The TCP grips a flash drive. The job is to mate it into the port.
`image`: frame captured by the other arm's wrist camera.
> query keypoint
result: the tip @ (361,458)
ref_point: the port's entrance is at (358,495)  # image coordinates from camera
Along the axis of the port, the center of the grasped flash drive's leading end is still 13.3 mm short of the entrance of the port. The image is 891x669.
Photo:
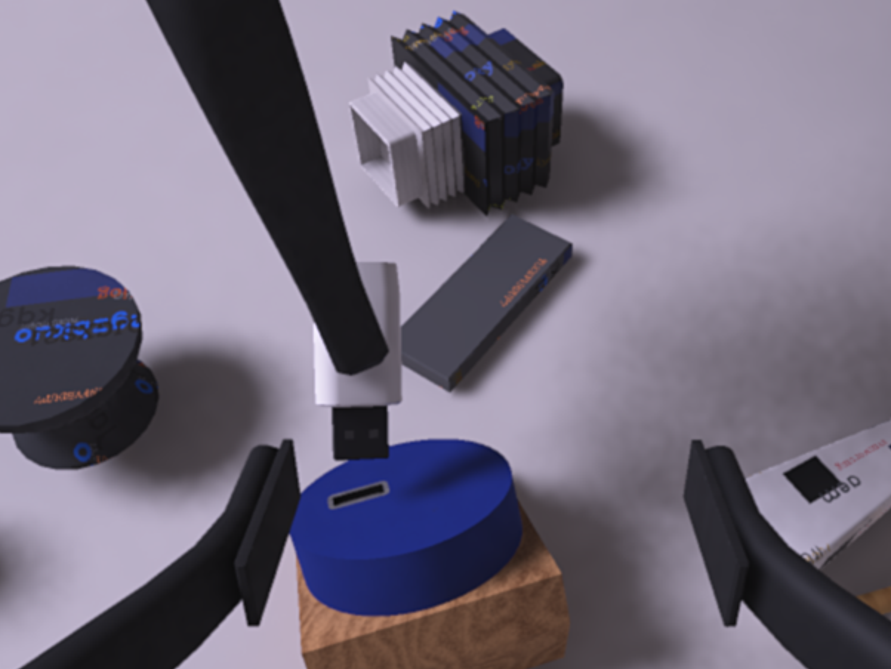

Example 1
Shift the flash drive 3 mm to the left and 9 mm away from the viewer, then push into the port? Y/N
No. Tilt the flash drive's tail end 14° to the left and 17° toward the viewer, pivoting on its tip. Twist it 3° clockwise, as seen from its tail end. Then make that move, and guide it straight in.
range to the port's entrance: 20.4 cm
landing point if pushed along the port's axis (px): (375,509)
